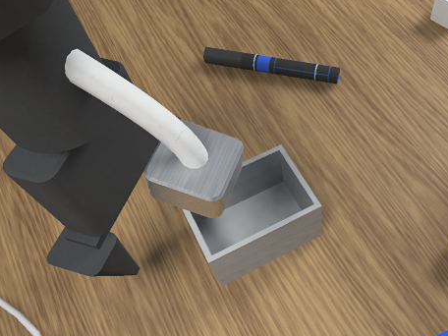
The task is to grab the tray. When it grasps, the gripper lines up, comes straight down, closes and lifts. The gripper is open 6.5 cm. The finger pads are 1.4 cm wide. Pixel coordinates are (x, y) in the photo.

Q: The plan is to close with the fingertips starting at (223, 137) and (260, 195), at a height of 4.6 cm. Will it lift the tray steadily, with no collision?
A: Yes.
